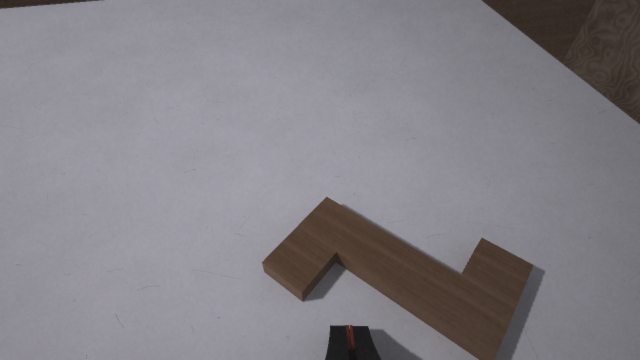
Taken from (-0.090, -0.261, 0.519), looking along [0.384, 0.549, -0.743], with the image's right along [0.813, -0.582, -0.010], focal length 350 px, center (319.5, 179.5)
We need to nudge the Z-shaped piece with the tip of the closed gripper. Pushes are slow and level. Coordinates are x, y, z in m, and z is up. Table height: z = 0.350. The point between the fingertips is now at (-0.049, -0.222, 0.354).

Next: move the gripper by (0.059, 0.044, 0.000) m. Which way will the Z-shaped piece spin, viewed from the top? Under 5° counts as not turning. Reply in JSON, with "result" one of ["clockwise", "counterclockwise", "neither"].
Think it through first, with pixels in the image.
The push goes from (348, 332) to (380, 208).
In the image, it goes mostly up.
The center of mass is at (395, 268).
The push's line passes left of the center of mass.
Pushing up, left of the center of mass, turns it clockwise.
Answer: {"result": "clockwise"}
